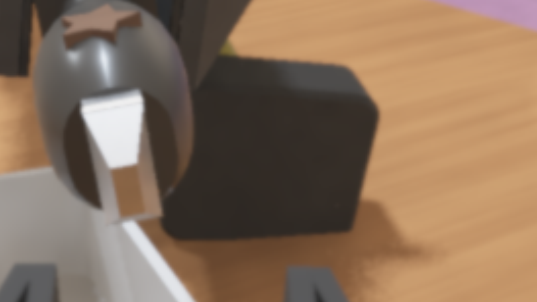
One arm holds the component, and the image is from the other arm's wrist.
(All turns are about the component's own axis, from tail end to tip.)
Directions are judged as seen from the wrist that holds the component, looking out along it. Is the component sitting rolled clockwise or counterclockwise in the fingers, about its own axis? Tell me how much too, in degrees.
Clockwise, 16°
